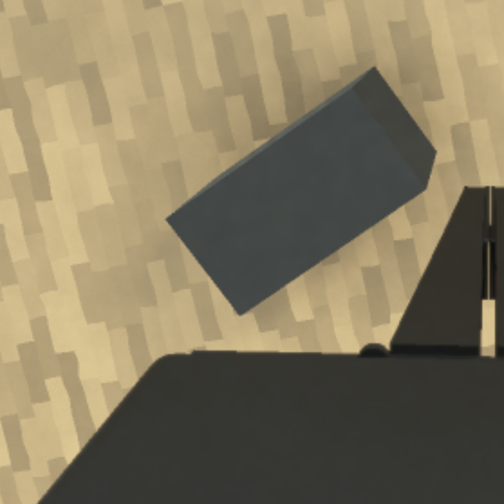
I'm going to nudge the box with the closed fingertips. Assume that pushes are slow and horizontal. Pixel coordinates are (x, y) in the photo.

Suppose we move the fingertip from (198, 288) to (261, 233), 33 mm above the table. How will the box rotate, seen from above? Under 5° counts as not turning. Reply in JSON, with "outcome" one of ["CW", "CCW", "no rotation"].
{"outcome": "no rotation"}
